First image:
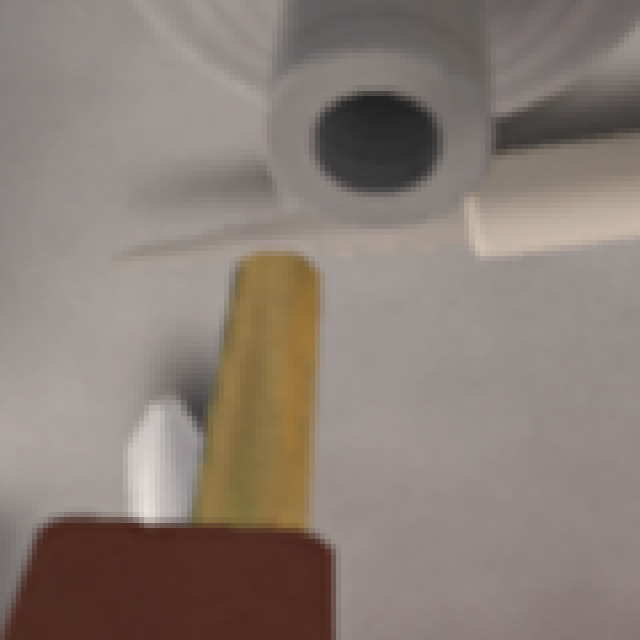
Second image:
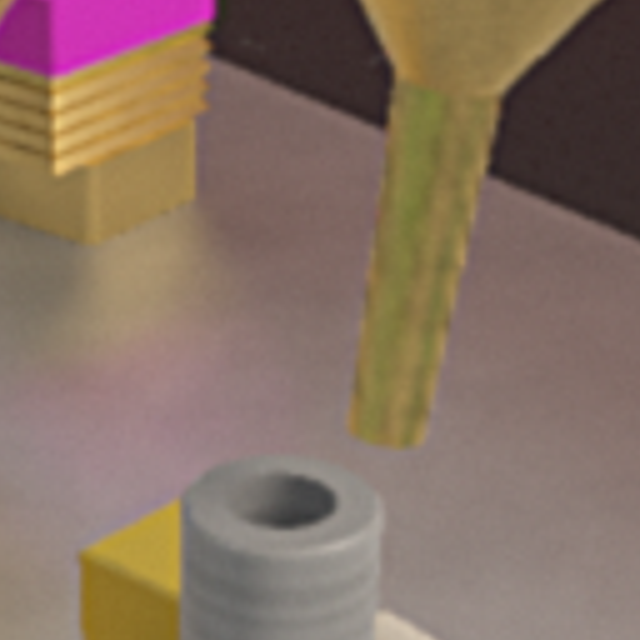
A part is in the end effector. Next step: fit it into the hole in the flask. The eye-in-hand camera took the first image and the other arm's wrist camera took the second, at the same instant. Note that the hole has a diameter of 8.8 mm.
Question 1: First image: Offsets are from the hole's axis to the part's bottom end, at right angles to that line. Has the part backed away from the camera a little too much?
Yes

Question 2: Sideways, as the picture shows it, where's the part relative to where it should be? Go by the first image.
Too far left

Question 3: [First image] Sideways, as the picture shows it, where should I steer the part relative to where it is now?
Further right

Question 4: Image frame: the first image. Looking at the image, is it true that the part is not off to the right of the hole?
Yes

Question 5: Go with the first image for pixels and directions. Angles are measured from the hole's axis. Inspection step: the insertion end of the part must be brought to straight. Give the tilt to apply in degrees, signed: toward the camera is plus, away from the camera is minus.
-7.3°
